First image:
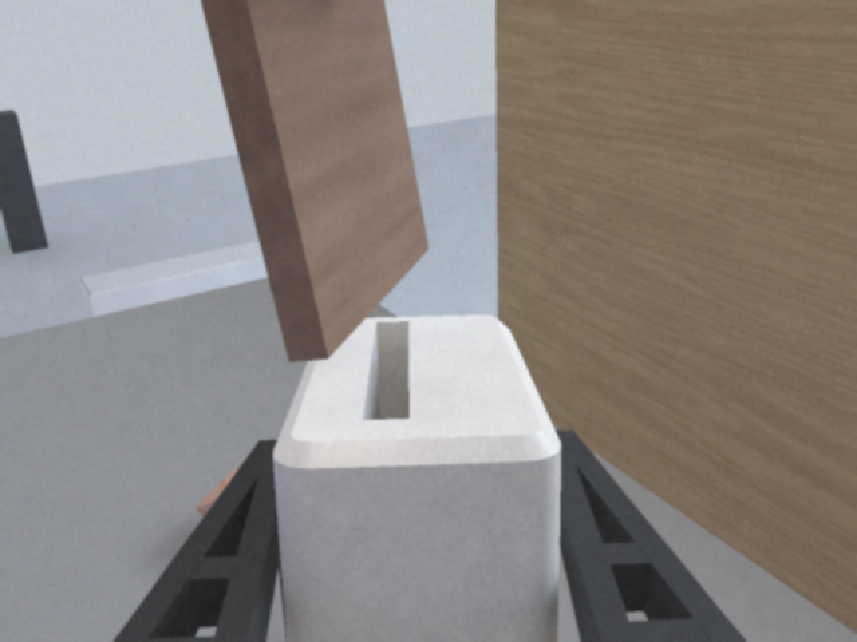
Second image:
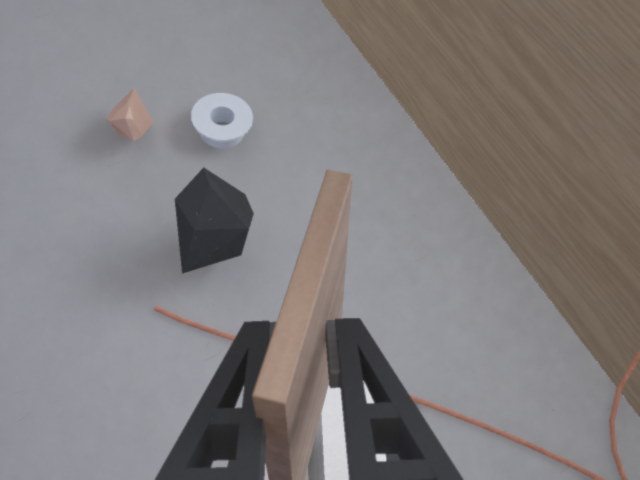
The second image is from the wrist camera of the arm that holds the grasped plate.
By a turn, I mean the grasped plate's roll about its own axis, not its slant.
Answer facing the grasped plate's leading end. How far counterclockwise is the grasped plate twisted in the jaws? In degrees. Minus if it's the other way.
16.4
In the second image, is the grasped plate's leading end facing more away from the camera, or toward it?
Away
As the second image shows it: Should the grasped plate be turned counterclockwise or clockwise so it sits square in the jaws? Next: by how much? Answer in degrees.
16.4° counterclockwise
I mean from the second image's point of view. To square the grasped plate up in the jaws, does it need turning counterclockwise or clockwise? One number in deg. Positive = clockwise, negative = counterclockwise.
-16.4
